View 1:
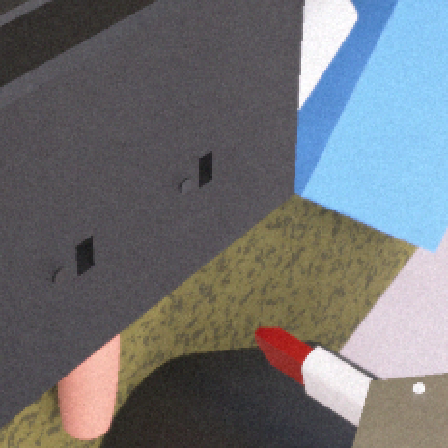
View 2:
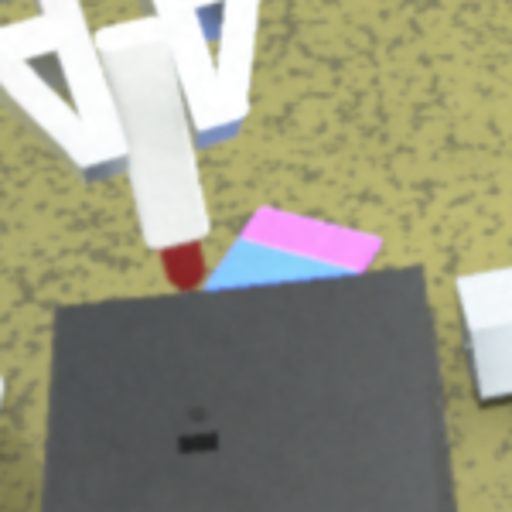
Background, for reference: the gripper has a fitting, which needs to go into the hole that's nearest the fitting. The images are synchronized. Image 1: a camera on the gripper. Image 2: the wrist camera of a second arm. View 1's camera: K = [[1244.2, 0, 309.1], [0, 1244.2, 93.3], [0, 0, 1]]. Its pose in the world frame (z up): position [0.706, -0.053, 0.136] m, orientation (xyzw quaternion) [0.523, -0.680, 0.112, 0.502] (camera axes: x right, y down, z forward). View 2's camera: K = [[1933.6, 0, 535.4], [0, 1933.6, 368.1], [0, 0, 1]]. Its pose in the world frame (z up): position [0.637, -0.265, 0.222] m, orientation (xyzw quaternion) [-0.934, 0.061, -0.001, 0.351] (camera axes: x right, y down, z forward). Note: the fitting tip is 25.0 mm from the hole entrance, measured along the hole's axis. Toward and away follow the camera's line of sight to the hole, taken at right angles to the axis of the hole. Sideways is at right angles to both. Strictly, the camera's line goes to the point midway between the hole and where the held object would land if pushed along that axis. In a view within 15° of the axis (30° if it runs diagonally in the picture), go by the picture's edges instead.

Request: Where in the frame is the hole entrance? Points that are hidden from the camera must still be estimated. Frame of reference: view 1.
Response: (85, 256)

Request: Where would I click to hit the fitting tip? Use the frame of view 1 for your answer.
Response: (257, 334)

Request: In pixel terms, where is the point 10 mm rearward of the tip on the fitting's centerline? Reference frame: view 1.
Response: (333, 383)

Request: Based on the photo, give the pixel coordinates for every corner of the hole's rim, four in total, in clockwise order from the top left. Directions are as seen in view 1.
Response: (75, 246), (92, 234), (94, 265), (77, 277)

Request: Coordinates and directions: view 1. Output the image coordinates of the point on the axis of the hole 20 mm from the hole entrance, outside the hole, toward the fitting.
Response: (218, 337)

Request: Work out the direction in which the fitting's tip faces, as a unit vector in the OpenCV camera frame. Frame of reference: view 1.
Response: [-0.77, -0.38, 0.51]

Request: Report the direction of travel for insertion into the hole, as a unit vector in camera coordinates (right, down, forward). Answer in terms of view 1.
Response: [-0.80, -0.37, 0.47]

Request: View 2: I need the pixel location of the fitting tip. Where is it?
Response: (189, 287)

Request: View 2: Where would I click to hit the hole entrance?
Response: (198, 443)

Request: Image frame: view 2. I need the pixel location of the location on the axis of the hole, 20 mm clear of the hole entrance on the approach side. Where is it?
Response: (164, 321)

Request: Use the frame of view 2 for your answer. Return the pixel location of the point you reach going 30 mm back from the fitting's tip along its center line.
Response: (134, 47)

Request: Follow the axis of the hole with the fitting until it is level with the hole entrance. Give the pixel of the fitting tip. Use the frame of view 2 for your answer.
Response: (228, 441)

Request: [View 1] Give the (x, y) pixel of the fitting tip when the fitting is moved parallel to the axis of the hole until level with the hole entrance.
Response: (85, 232)

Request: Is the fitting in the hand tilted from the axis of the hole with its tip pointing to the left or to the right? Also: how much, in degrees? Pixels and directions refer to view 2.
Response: Left, 1 degree

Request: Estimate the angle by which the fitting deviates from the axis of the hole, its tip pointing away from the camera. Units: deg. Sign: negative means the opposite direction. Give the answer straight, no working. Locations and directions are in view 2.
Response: -2

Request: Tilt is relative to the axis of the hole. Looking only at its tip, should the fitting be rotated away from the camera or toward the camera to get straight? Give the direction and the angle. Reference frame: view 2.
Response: Away from the camera, 2°

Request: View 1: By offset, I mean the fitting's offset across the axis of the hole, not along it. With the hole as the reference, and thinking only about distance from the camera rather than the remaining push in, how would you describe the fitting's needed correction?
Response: Further from the camera

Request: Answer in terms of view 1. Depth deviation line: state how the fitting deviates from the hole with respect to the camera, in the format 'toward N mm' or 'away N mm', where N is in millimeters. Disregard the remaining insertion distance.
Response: toward 2.5 mm
